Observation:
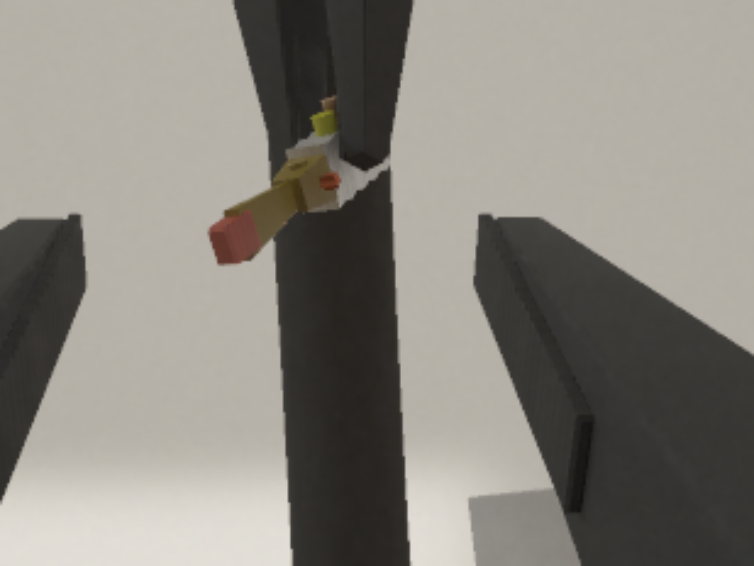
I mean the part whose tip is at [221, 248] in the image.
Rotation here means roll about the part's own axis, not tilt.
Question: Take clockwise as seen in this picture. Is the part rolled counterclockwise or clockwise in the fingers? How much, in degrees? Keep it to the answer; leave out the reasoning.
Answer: Clockwise, 15 deg
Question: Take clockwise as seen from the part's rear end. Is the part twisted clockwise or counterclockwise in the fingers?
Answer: Counterclockwise
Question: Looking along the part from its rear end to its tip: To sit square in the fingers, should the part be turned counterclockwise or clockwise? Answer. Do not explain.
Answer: Clockwise
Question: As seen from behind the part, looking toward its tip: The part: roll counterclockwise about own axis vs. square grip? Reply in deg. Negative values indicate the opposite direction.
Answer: 15
